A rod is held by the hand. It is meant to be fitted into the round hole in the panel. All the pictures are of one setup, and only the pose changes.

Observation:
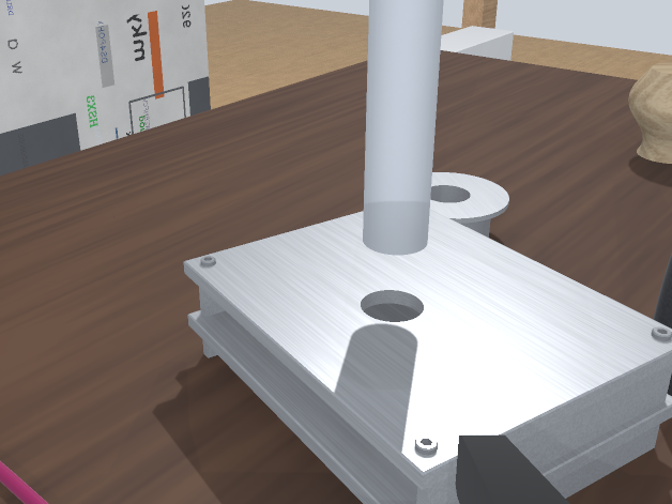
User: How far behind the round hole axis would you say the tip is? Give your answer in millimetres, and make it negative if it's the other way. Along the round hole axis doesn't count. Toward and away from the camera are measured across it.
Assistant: 0.0

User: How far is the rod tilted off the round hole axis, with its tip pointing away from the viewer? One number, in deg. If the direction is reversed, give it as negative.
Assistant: 0.0

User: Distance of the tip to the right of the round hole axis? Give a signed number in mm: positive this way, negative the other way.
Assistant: 0.0

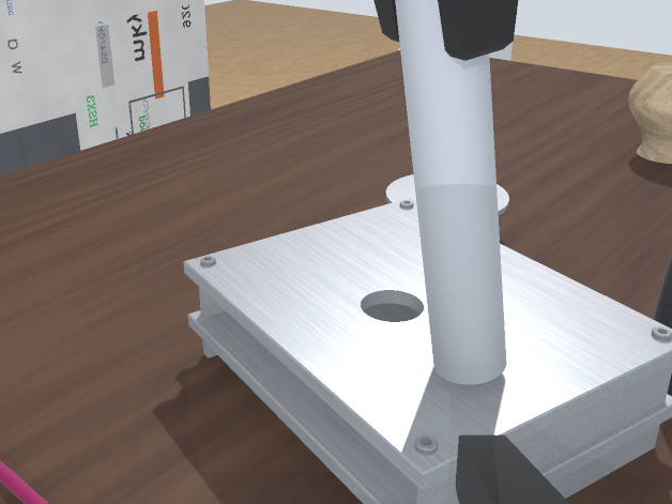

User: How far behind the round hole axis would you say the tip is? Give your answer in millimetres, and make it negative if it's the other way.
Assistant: -26.2

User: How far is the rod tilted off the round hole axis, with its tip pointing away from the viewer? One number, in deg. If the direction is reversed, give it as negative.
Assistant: 2.9

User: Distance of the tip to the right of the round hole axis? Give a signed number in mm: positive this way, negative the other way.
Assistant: 19.8

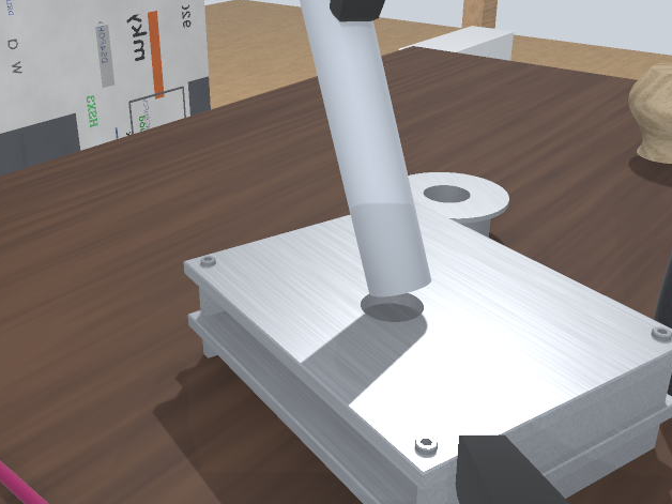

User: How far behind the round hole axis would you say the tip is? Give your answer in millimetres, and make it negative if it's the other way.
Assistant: -1.7

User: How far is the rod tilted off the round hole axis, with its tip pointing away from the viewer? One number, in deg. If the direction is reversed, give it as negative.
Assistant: -14.8

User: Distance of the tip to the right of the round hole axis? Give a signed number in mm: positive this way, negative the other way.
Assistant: 1.9

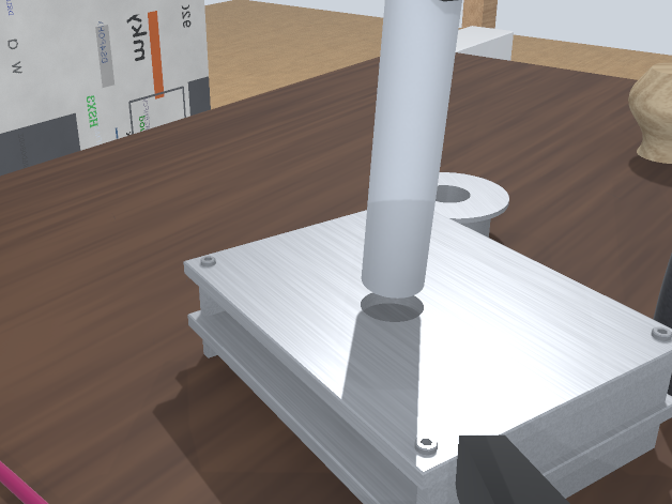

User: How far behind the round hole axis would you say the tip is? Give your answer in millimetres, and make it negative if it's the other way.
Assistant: -0.1

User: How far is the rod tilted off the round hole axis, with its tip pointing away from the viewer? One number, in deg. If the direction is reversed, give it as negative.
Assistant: 4.7

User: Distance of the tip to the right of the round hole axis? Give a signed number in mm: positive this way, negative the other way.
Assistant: -0.1

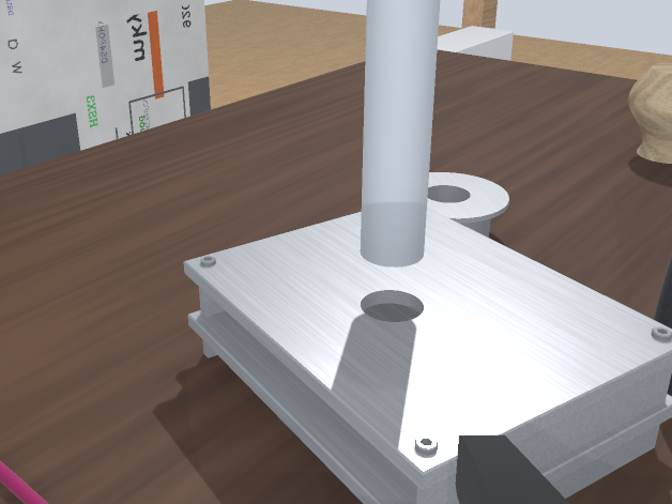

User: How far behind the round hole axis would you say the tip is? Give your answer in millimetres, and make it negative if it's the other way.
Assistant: 2.2

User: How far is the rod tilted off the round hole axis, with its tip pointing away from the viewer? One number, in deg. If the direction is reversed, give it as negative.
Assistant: 0.0

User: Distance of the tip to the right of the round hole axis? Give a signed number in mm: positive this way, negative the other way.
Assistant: -0.6

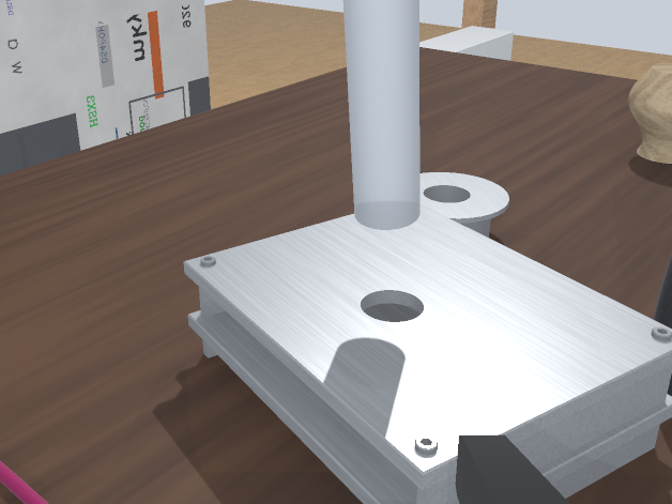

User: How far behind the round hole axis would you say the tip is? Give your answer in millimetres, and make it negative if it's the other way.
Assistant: 0.7

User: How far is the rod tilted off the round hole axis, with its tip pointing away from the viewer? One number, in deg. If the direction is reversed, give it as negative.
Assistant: 6.6

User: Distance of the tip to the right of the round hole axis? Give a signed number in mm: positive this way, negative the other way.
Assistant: -2.3
